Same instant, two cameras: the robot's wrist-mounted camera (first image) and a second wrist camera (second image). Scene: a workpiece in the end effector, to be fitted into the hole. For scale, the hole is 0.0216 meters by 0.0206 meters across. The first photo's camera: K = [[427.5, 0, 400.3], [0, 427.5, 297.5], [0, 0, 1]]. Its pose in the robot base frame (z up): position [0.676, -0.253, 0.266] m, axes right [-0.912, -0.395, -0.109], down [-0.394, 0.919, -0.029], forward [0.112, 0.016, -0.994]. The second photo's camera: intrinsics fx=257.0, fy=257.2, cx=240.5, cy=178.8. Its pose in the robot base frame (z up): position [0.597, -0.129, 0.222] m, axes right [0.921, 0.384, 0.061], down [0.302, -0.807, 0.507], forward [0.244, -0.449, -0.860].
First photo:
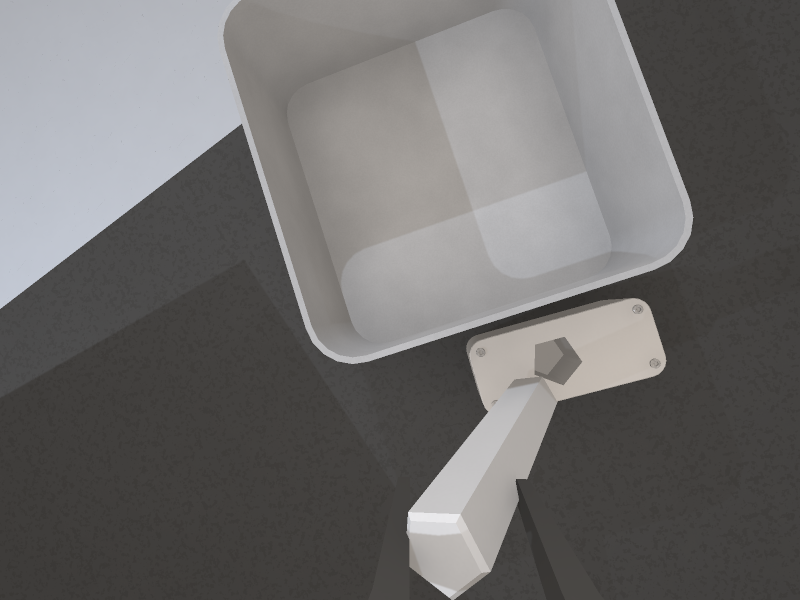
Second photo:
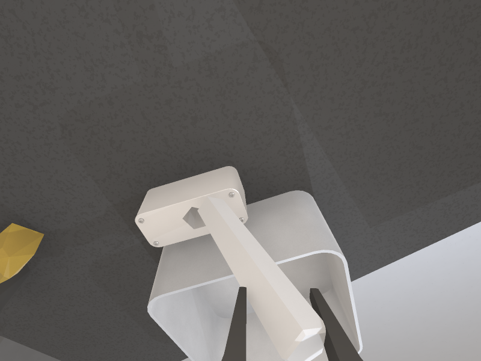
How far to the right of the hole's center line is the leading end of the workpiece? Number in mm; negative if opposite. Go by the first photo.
-11.5
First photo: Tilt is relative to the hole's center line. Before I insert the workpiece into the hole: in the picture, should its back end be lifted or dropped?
Lifted
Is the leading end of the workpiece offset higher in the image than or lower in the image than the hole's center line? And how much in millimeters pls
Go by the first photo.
14.5 mm lower
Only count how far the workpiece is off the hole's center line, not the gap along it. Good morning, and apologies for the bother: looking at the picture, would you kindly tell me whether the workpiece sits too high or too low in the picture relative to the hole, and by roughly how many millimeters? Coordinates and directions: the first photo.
Too low, by 14.5 mm
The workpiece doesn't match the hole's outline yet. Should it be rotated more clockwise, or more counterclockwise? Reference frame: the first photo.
It should be rotated more counterclockwise.
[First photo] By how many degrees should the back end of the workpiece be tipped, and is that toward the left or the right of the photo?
20°, toward the right.
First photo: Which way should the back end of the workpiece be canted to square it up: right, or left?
It should be canted right.
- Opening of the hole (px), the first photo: (555, 360)
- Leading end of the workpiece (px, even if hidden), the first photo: (532, 395)
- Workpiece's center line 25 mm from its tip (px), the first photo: (521, 415)
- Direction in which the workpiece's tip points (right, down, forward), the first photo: [0.45, -0.09, 0.89]
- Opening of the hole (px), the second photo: (197, 218)
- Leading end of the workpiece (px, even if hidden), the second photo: (211, 207)
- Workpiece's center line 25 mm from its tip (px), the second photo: (223, 225)
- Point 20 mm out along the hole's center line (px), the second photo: (195, 236)
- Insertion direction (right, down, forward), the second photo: [-0.06, -0.51, 0.86]
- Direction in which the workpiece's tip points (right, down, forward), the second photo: [-0.40, -0.35, 0.84]
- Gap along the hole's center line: 7.1 mm
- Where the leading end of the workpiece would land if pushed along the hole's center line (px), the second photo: (211, 201)
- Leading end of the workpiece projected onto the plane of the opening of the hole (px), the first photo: (529, 392)
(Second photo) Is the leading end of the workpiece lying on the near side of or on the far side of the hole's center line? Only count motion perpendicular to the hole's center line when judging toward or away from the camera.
Near side
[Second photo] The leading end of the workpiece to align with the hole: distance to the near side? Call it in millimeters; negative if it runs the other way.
-16.1
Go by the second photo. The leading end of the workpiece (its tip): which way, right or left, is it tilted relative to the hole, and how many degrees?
Left, 19°
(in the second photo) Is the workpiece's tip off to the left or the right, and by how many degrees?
The left, 19°
